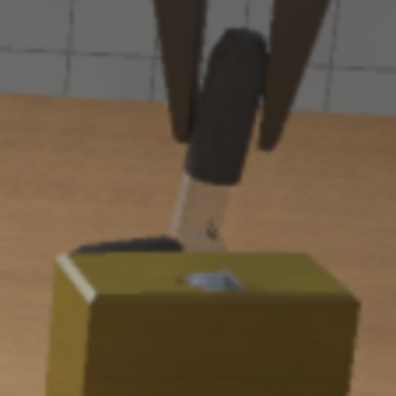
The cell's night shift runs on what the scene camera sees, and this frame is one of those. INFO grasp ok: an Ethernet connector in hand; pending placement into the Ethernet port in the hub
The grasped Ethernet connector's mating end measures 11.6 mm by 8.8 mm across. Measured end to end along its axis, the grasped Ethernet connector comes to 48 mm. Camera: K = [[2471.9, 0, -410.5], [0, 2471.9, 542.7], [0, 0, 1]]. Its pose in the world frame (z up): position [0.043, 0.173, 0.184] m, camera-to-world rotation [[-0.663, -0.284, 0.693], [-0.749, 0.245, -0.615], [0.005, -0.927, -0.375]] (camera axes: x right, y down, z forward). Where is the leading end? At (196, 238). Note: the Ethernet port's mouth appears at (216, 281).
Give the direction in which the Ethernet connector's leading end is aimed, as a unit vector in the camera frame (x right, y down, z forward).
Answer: [-0.12, 0.89, 0.44]
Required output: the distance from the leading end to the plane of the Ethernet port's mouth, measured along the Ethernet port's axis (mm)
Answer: 8.6 mm
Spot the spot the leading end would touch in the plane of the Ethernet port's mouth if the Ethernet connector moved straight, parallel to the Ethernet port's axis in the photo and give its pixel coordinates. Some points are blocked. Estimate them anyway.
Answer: (192, 275)
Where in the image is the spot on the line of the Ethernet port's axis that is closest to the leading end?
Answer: (220, 244)
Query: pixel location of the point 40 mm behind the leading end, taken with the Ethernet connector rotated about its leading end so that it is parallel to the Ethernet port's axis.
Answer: (213, 64)
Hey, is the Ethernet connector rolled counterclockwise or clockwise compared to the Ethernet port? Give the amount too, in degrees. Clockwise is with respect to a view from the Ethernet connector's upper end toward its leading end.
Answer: Hard to tell from this view: probably between 16° clockwise and 16° counterclockwise. A closer look or another angle would help.
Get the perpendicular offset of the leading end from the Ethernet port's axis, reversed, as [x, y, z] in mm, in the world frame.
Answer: [-6.8, 0.0, 0.0]
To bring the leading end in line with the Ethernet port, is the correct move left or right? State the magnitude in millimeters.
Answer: right, 5.6 mm
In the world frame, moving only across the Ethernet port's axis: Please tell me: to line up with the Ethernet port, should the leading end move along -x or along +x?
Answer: -x
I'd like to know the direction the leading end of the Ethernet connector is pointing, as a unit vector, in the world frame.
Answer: [0.13, 0.04, -0.99]
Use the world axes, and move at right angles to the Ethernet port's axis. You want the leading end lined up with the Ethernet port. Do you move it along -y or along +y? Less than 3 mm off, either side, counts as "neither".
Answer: neither
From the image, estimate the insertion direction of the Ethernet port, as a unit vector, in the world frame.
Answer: [0.00, 0.00, -1.00]
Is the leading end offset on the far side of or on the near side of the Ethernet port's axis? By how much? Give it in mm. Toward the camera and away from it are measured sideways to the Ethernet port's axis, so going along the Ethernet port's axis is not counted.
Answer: Unclear from this view: probably between 6.0 mm to the near side and 7.0 mm to the far side. A closer look or another angle would help.
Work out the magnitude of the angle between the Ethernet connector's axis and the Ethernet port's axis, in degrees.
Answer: 8°
